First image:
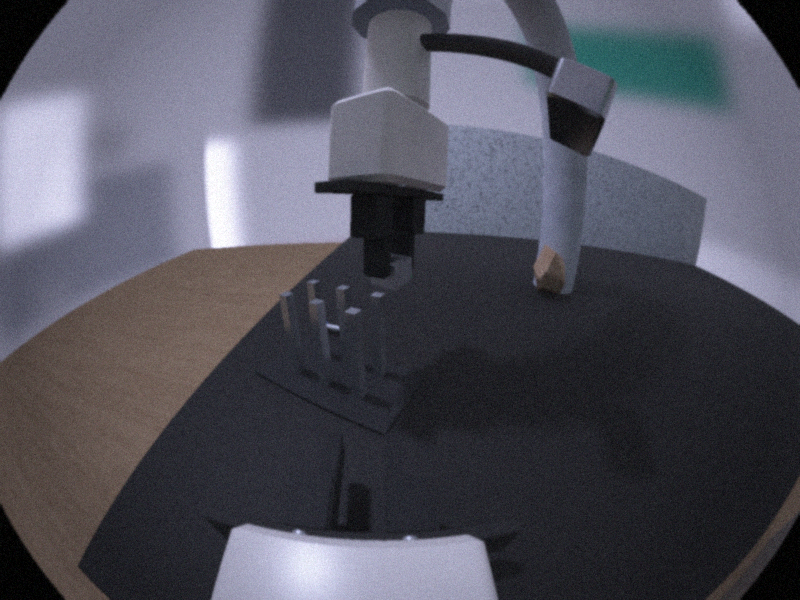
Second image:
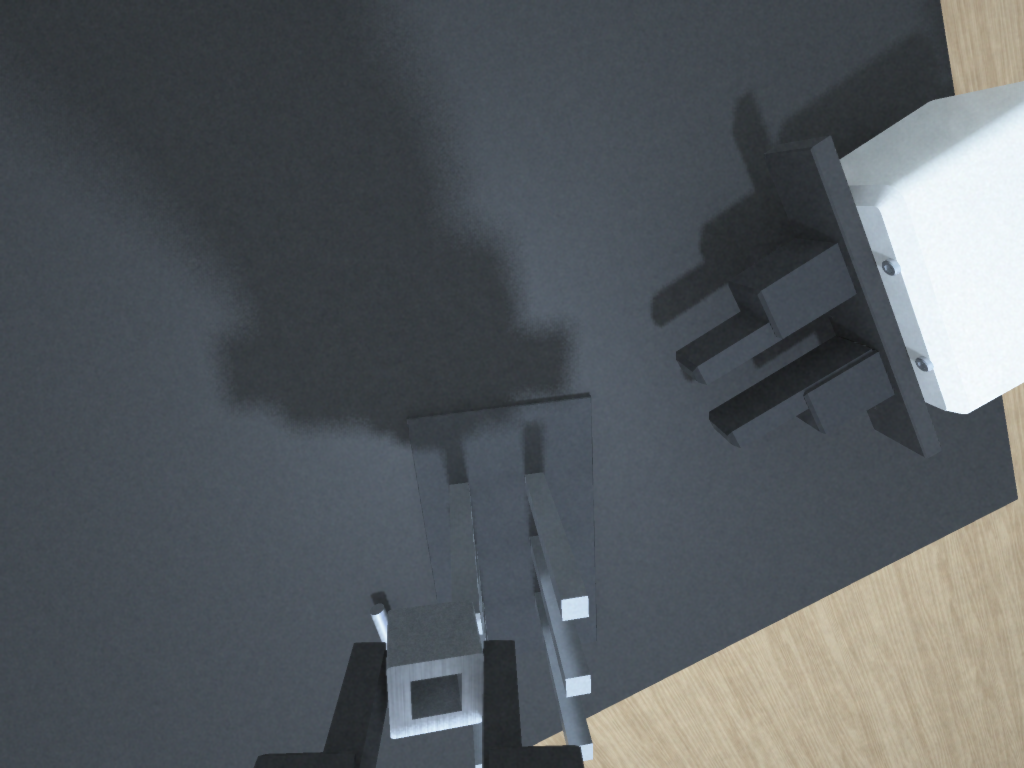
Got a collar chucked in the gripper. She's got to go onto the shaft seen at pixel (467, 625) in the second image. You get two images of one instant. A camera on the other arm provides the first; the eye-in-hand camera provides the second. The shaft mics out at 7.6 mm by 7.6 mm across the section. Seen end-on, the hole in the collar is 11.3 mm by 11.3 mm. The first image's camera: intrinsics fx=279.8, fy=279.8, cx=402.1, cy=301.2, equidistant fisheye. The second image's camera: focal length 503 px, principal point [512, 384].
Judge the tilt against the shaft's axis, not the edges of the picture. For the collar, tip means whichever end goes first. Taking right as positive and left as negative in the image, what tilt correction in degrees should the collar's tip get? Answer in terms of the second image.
5°

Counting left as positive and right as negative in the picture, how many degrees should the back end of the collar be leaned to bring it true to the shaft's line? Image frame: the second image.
5°

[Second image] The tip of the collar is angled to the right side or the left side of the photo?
It is angled to the left side.

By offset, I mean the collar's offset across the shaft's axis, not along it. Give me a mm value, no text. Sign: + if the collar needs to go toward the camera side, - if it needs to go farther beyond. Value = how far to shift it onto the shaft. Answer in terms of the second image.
-5

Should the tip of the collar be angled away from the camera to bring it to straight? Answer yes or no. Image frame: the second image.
no

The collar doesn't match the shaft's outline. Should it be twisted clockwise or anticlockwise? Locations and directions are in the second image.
anticlockwise

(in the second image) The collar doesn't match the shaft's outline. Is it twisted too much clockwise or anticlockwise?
clockwise

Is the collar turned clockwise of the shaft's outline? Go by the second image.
Yes.

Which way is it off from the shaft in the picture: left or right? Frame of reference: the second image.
Left

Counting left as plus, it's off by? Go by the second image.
9 mm
